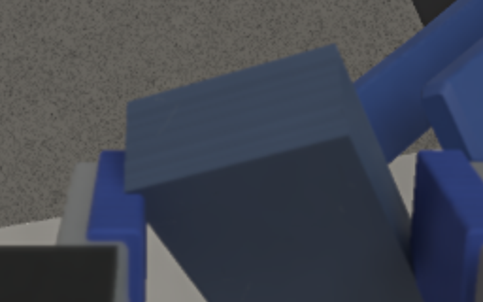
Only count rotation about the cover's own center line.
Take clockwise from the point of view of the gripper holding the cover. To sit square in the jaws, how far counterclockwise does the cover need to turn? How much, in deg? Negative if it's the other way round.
-23
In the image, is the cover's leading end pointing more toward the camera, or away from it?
away
